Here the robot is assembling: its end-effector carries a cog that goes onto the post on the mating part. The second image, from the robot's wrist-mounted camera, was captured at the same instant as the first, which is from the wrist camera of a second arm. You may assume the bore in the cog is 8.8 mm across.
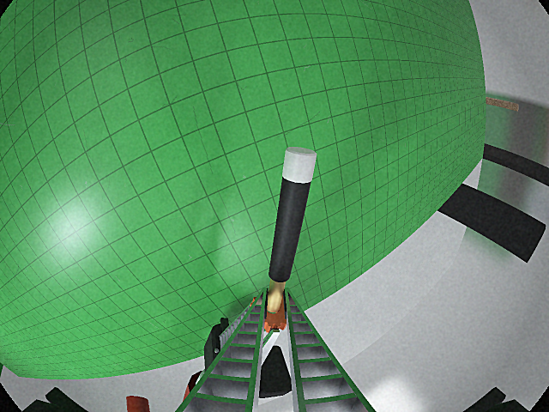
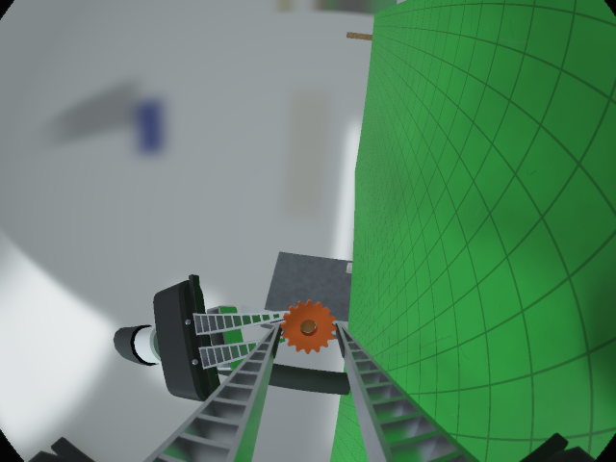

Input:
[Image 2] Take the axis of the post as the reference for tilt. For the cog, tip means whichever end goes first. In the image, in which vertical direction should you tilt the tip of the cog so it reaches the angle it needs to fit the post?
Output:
Down
